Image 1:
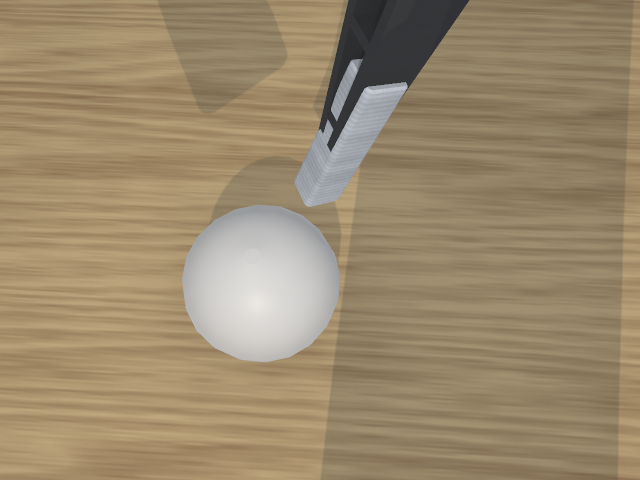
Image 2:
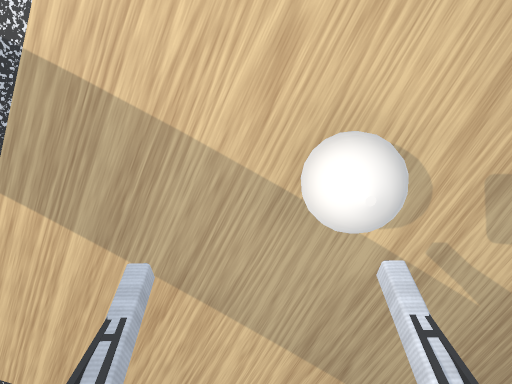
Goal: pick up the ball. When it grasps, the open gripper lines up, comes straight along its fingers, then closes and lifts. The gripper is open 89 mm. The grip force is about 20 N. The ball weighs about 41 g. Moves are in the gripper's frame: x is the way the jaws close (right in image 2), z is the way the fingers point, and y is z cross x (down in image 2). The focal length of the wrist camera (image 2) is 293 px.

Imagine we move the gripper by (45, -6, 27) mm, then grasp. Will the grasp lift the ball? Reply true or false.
false
